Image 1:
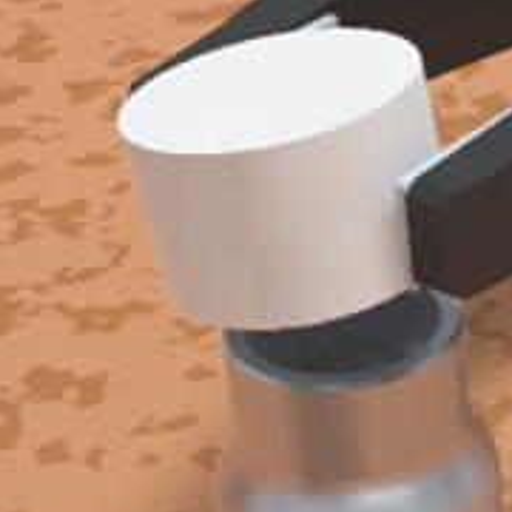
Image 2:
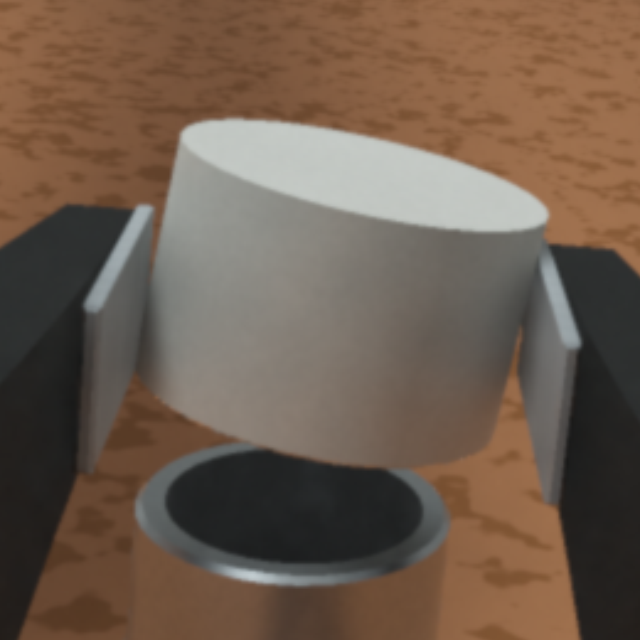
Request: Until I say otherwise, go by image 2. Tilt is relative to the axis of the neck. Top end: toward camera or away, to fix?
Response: toward

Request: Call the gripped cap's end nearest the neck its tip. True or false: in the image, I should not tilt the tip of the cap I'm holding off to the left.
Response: True

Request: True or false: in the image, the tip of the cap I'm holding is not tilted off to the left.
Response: False

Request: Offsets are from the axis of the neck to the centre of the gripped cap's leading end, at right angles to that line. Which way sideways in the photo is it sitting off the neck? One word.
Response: right

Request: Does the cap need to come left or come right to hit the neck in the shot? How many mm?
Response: Left, 1.0 mm

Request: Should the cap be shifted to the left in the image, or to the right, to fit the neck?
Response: It should be shifted to the left.

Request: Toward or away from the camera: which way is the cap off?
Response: Away from the camera
